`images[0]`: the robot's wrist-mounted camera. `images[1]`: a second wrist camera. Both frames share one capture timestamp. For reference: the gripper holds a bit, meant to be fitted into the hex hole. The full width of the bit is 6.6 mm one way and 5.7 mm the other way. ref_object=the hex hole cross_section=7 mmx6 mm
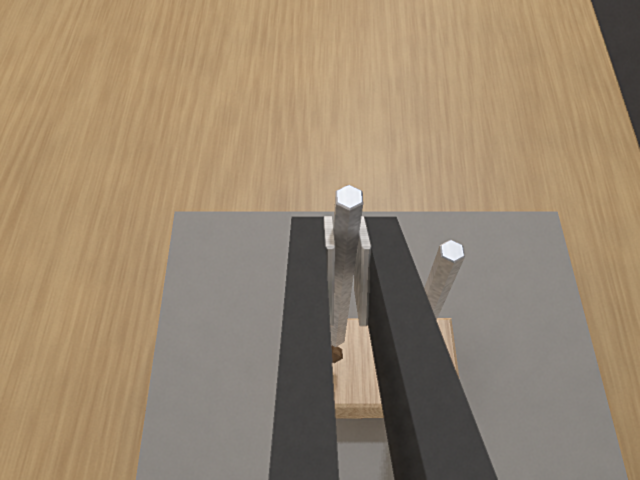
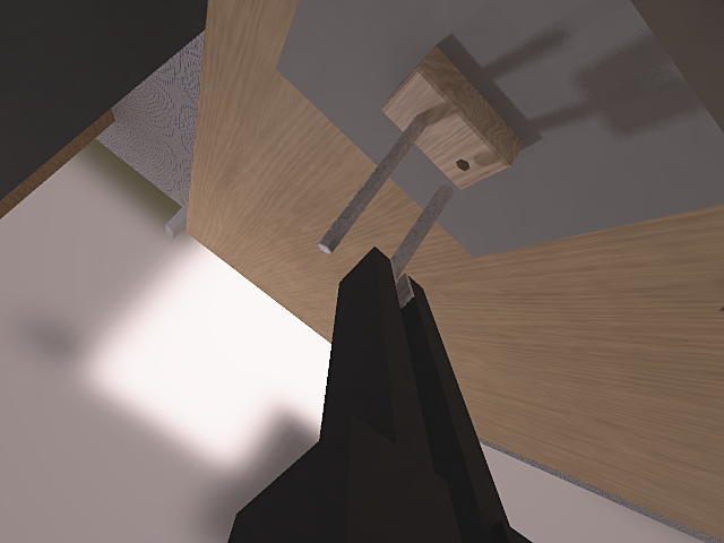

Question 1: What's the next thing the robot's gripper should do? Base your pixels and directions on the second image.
It's lined up and straight, so guide it straight in.
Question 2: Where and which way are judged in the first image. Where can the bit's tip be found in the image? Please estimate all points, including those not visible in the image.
[335, 337]
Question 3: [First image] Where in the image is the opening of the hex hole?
[334, 353]
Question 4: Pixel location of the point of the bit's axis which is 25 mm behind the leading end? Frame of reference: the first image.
[338, 305]
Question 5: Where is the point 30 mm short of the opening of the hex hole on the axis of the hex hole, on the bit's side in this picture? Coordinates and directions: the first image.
[337, 318]
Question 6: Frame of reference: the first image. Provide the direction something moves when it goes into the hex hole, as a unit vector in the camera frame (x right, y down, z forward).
[0.00, 0.53, 0.85]
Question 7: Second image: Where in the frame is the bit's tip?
[447, 188]
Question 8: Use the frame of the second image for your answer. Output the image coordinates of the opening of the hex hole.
[463, 165]
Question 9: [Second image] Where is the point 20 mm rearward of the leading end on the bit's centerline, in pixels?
[424, 223]
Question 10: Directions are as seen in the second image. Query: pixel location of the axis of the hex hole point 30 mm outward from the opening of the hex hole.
[430, 214]
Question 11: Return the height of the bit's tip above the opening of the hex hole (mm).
14.8
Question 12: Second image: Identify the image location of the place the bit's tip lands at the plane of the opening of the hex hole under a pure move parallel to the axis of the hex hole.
[463, 165]
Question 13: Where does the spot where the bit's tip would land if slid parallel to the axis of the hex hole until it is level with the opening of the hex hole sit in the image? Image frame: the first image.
[333, 353]
